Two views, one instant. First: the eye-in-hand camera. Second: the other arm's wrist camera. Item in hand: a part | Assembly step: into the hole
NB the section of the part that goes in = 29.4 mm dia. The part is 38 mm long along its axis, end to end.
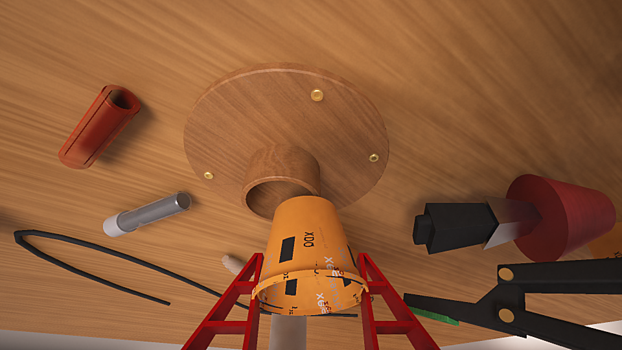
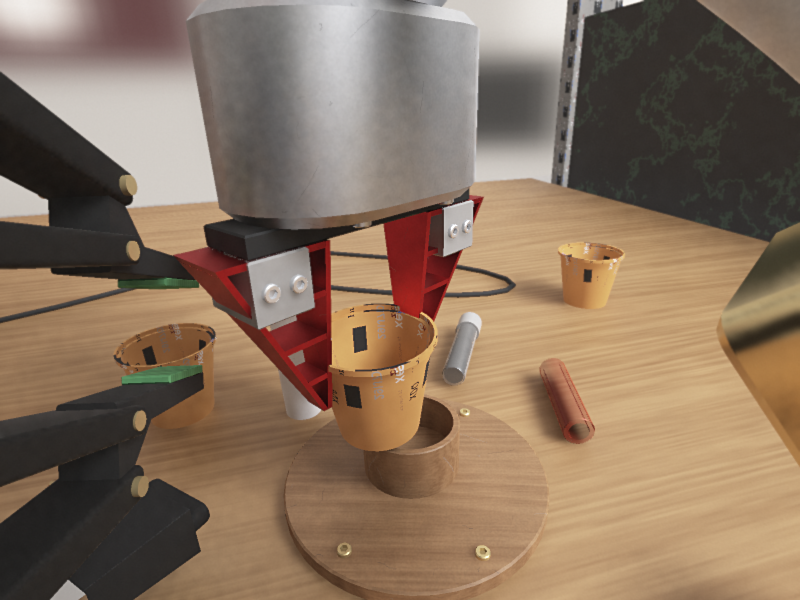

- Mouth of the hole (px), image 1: (281, 203)
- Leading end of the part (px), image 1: (305, 215)
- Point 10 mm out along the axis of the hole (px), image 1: (279, 221)
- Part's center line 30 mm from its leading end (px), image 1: (309, 277)
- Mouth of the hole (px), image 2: (410, 420)
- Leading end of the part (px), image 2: (379, 422)
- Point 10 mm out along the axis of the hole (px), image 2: (409, 398)
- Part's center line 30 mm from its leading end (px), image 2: (373, 353)
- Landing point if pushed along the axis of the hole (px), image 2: (380, 429)
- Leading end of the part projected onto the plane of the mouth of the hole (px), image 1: (305, 209)

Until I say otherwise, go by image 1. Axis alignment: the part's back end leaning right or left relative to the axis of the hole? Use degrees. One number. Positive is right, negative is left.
3

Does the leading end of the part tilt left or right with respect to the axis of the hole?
Left

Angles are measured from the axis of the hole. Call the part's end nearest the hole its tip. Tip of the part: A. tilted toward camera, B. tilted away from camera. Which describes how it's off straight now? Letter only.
B

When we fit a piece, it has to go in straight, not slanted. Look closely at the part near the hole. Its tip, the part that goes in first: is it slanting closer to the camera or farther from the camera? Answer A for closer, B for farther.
B

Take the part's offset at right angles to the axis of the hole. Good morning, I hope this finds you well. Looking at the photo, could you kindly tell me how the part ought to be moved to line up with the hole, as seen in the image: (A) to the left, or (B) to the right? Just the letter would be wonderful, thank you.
A

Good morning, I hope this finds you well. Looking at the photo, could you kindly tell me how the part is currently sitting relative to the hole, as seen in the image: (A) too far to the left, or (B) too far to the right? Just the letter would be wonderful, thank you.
B

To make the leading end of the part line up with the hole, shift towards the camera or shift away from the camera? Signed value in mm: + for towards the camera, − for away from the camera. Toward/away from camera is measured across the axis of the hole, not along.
4

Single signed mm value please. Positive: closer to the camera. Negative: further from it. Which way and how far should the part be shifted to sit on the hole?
4

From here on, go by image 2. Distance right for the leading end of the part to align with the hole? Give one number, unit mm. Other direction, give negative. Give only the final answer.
12
